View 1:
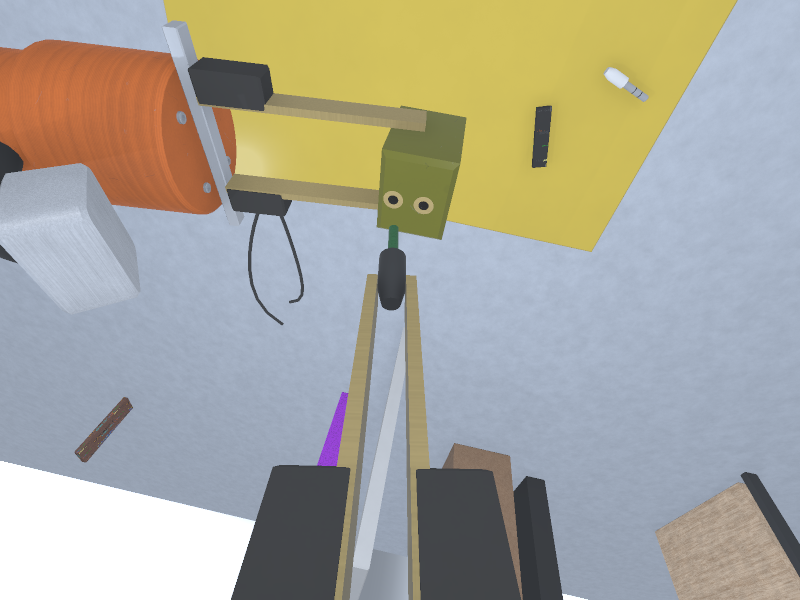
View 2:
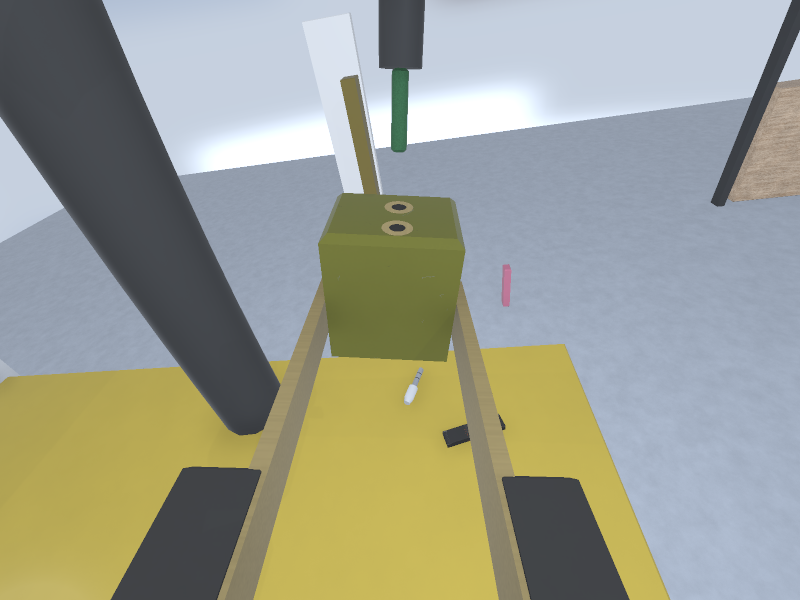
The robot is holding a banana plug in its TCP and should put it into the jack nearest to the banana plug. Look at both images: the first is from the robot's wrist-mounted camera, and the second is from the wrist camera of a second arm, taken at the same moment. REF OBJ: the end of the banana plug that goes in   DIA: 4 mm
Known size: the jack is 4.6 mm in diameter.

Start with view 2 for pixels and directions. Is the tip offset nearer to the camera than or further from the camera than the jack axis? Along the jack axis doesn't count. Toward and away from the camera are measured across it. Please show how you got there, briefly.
View 2: tip at (398, 151), jack at (397, 227)
View 1: tip at (393, 227), jack at (393, 199)
Let g be the gap along the axis, d the offset away from view 2's camera, and s the offset to the right in view 2
s ≈ -0.3 mm
In view 2 it looks 19.1 mm out along the axis: 0.89 g + 0.46 d = 19.1
In view 1 it looks 3.8 mm across the axis (right is positive): 0.98 d + 0.21 s = 3.8
Solving: g = 19.4 mm, d = 3.9 mm
Answer: further
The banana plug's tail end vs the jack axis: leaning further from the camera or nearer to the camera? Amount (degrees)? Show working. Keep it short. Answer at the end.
Tip at (398, 151)
20 mm back along its center line: (400, 57)
If it were straight, that would be at (401, 57)
The difference has a component of 1.5 px further from the camera
At about 0.46 px/mm, that's 1.5 / 0.46 = 3.3 mm
Its tail end leans asin(3.3 / 20) = 9° that way, so its tip points nearer to the camera
Answer: further, 9°
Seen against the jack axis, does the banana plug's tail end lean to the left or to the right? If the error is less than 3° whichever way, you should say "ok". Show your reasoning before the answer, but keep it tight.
Tip at (398, 151)
20 mm back along its center line: (400, 57)
If it were straight, that would be at (401, 57)
The difference has a component of 1.1 px to the left
At about 4.45 px/mm, that's 1.1 / 4.45 = 0.2 mm
Its tail end leans asin(0.2 / 20) = 1° that way, so its tip points to the right
Answer: ok
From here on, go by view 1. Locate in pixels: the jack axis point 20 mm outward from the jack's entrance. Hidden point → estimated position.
(383, 227)
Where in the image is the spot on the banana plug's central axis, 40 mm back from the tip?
(391, 302)
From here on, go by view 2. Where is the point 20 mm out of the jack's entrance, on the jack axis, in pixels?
(399, 154)
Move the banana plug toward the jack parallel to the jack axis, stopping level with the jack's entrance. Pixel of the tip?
(396, 221)
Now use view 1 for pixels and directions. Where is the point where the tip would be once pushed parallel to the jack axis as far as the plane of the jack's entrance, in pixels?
(402, 200)
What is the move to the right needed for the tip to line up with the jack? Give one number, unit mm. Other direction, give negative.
-3.8
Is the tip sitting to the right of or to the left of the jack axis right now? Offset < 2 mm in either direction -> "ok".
right
